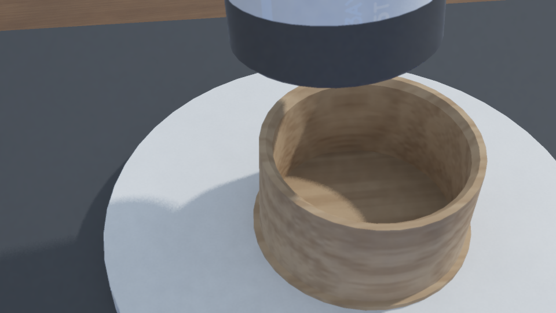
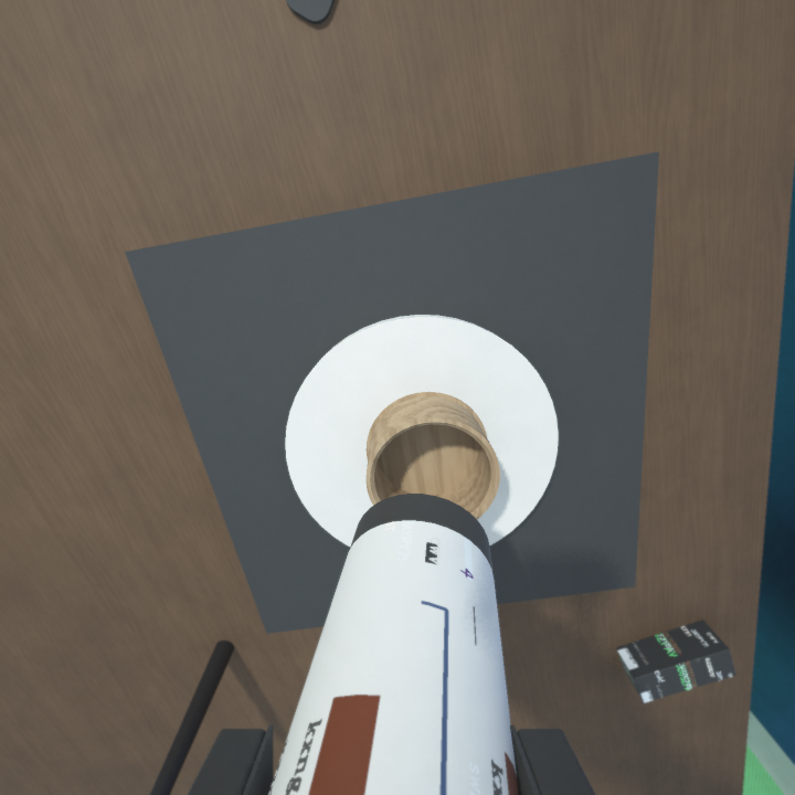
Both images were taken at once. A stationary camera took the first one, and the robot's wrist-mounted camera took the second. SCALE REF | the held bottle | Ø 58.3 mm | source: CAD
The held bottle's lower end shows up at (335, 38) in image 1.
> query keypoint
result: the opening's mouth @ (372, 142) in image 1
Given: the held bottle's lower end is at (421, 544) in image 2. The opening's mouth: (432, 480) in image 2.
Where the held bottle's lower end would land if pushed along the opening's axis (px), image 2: (416, 502)
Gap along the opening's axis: 31 mm
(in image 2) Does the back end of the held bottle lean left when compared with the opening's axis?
Yes
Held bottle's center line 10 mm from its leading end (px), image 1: (334, 4)
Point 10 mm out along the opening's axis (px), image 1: (375, 117)
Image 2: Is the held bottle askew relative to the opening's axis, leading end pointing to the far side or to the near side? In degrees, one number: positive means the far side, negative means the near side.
-4
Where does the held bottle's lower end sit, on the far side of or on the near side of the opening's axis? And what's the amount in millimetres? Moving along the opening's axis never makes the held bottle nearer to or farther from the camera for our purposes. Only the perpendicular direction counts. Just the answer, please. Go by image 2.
Far side, 12 mm
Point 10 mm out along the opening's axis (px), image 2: (435, 491)
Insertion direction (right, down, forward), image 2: [0.00, -0.32, 0.95]
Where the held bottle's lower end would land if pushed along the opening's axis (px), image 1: (328, 122)
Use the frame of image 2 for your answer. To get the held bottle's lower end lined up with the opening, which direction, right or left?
Right
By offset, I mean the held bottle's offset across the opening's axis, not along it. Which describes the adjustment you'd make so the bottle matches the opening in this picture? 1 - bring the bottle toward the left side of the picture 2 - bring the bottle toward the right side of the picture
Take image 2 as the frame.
2
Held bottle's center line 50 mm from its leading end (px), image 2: (408, 664)
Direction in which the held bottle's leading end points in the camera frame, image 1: [0.07, 0.81, 0.59]
